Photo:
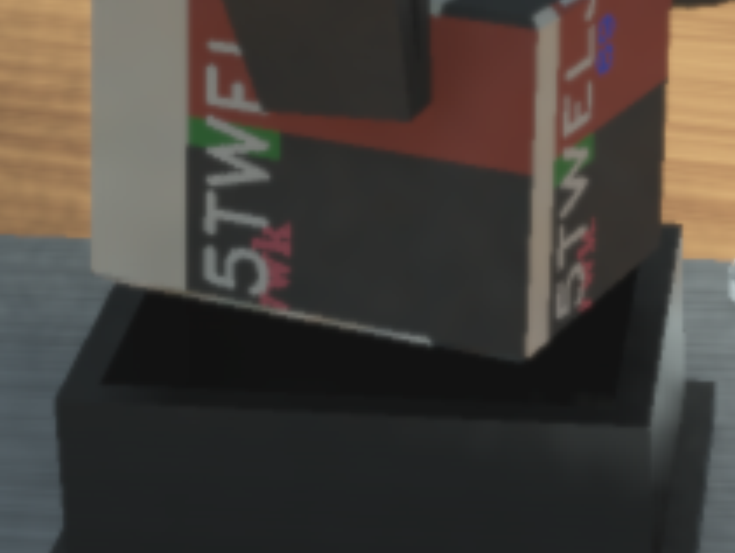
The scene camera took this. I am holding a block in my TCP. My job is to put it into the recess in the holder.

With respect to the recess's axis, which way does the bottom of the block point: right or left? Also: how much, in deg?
Left, 4 degrees

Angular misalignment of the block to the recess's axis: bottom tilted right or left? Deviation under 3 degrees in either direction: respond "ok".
Left

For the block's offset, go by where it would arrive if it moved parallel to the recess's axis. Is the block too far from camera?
No

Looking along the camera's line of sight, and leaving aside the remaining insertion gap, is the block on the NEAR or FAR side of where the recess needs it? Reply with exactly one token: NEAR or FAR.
NEAR

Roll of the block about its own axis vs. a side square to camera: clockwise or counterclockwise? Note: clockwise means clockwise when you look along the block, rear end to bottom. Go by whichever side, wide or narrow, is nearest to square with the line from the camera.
Clockwise

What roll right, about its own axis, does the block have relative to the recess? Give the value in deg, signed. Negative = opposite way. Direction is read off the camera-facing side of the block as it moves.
-16

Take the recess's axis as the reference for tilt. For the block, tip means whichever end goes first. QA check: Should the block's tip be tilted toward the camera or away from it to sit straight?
The tip should be tilted 5° away from the camera.

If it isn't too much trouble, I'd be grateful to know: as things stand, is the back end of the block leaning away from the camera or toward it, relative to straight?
Away
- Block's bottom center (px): (379, 267)
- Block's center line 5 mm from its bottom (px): (380, 192)
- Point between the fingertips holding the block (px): (435, 28)
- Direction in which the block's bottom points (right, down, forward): [-0.01, 0.97, 0.24]
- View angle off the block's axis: 70 degrees
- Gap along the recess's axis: 3 mm
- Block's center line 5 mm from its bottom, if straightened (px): (375, 194)
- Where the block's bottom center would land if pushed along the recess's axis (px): (381, 314)
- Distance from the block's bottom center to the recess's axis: 1 mm
